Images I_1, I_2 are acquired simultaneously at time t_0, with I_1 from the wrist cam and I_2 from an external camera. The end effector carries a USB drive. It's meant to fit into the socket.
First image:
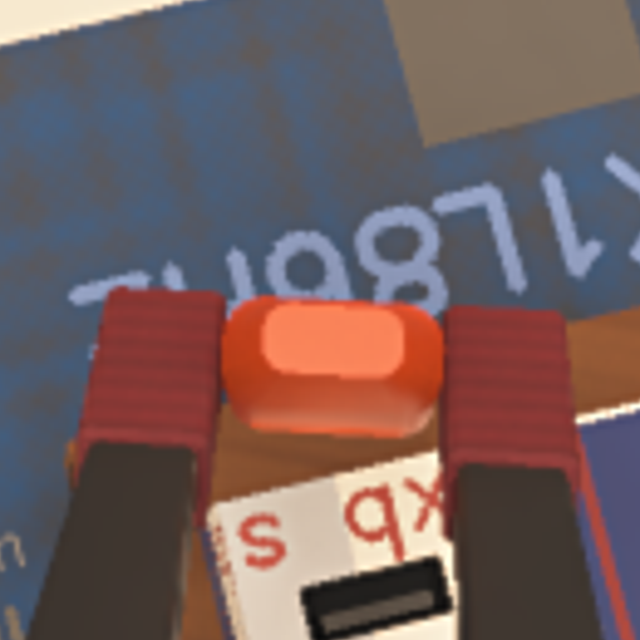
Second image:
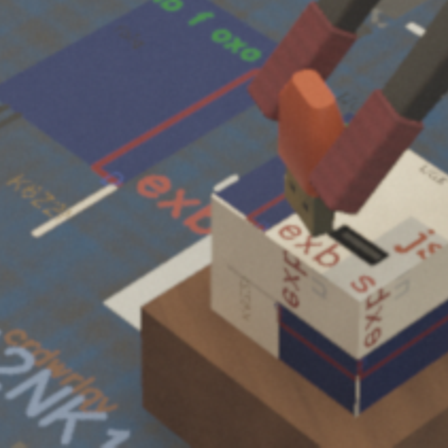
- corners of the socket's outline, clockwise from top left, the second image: (325, 234), (344, 222), (391, 255), (372, 267)
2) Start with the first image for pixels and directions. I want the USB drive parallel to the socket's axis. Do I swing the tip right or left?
left
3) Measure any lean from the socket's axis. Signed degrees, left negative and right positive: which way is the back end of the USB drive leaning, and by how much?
-5.4°
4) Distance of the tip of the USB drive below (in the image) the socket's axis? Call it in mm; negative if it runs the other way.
-14.7
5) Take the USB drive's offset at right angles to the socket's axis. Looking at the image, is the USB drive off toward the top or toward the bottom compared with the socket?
It's off toward the top of the image.
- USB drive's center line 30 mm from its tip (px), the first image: (333, 345)
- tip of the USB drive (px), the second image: (309, 214)
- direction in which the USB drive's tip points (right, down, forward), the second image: [-0.02, 0.78, 0.63]
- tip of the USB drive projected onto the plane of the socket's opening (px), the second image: (307, 288)
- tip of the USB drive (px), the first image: (329, 406)
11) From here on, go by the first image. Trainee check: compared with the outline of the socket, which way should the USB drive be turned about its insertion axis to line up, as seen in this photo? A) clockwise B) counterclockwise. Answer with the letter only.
B
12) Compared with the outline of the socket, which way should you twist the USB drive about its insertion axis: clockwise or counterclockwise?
Twist it counterclockwise.
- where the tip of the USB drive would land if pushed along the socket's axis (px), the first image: (308, 425)
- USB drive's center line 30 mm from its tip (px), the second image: (313, 97)
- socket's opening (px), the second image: (358, 245)
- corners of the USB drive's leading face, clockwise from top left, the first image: (256, 373), (406, 382), (404, 438), (253, 429)
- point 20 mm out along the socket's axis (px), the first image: (406, 593)
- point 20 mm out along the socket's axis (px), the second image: (361, 164)
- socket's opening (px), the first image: (376, 600)
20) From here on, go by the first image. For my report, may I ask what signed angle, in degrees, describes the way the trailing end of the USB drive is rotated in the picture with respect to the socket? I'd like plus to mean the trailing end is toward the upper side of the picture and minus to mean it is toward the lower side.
+2.9°
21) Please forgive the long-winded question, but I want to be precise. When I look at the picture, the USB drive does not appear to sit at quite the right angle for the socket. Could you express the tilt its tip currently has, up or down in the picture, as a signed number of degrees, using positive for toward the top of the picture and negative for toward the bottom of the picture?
-2.9°
